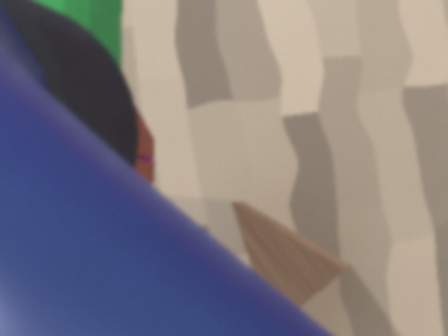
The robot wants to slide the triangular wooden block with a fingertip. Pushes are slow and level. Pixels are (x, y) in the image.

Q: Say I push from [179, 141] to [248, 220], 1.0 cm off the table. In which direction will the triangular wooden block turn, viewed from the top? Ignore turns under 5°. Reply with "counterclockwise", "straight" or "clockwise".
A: straight
